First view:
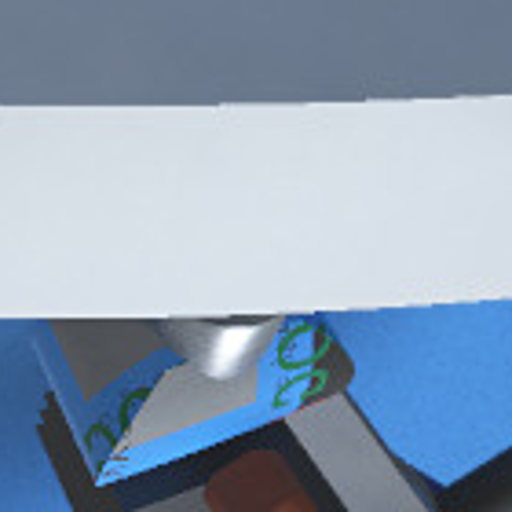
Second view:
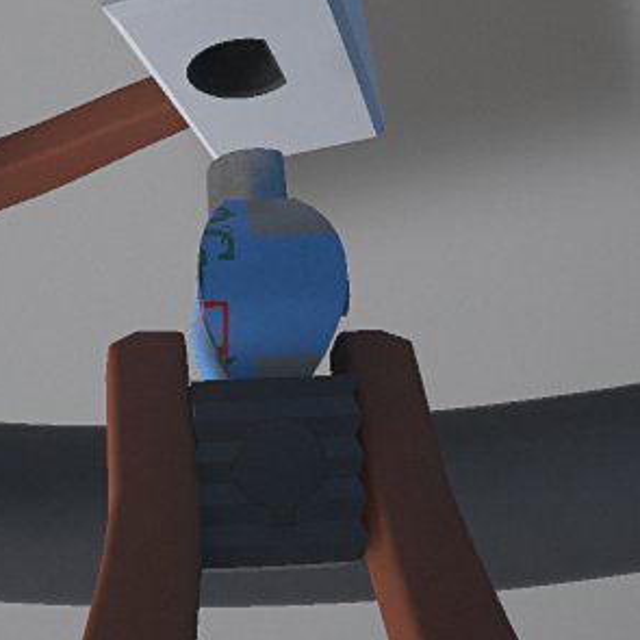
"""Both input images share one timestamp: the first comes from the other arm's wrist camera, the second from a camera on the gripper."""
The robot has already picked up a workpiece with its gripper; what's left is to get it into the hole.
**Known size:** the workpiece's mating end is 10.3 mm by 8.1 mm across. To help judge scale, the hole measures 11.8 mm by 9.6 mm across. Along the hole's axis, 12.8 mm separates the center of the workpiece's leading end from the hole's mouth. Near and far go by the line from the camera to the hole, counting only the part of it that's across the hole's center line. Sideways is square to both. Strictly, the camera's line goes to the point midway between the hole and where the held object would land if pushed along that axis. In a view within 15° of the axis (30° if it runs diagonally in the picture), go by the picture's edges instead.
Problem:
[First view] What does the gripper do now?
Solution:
Twist the workpiece 20° counterclockwise, as seen from its rear end. Then guide it straight in.
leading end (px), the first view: [231, 269]
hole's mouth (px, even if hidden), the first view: [266, 181]
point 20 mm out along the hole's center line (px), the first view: [212, 311]
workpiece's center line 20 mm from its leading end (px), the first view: [183, 381]
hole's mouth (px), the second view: [241, 70]
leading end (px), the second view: [252, 168]
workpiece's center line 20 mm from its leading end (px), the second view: [264, 345]
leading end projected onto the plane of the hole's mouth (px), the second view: [241, 69]
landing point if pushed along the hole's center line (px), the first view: [267, 181]
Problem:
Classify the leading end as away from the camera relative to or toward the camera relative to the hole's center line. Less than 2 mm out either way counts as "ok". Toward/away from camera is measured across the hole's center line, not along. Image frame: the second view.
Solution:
ok
